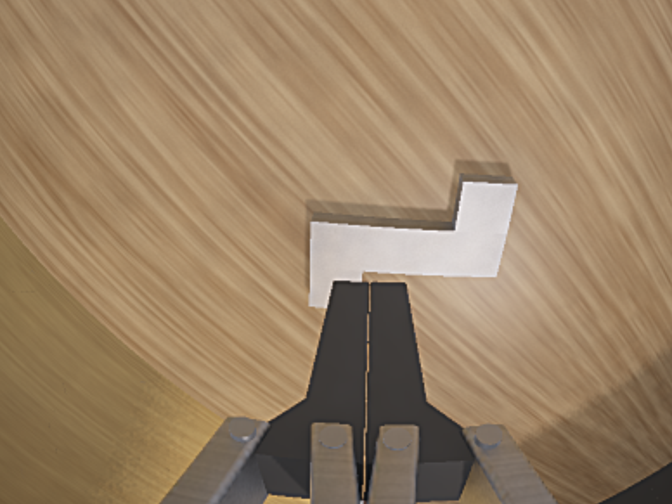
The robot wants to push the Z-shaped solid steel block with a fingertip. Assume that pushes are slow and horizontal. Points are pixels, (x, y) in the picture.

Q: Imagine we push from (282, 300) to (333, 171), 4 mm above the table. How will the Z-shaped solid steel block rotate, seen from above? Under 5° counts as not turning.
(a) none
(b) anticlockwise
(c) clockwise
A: c
